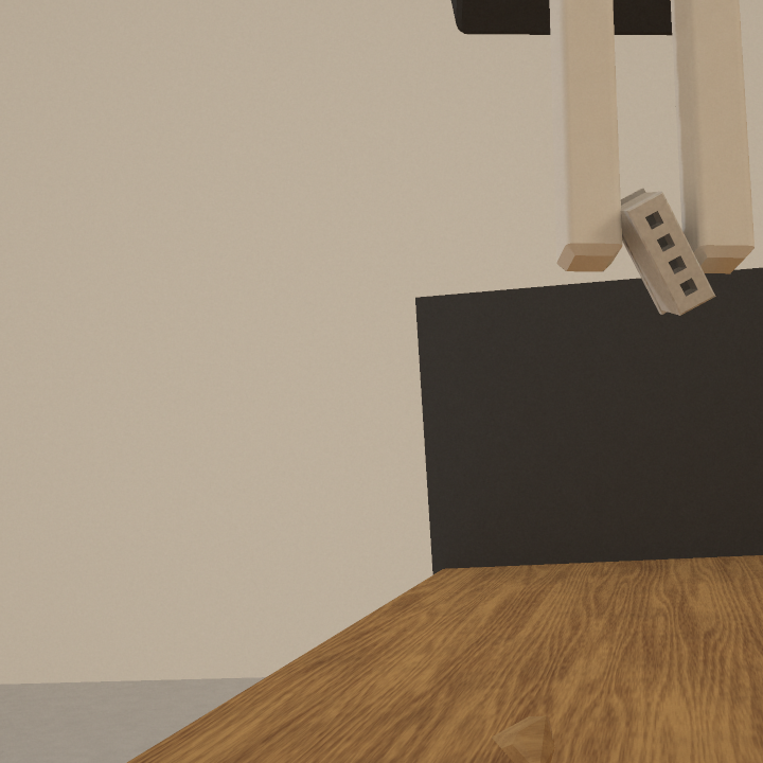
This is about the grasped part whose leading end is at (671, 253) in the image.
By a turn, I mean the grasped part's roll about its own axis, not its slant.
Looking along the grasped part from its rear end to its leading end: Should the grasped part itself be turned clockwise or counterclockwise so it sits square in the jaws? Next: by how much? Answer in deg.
29° counterclockwise

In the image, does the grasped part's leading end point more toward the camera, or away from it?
toward

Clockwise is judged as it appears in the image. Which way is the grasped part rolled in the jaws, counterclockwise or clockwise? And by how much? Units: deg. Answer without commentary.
29° counterclockwise
